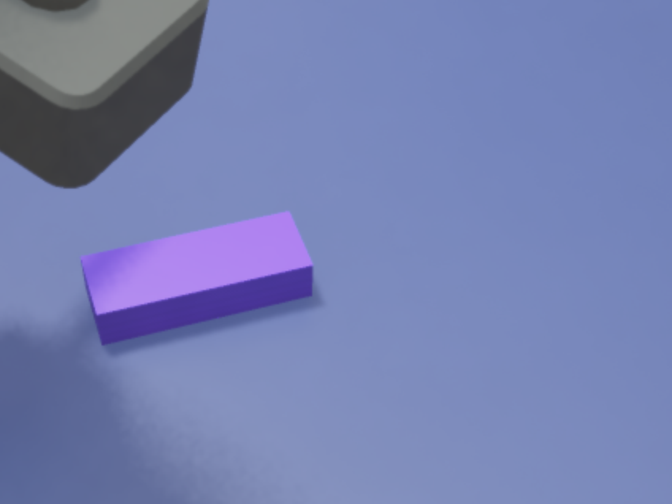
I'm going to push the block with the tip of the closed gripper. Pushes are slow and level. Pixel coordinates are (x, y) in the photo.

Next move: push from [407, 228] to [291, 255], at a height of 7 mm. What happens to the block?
It slides along with almost no turn.
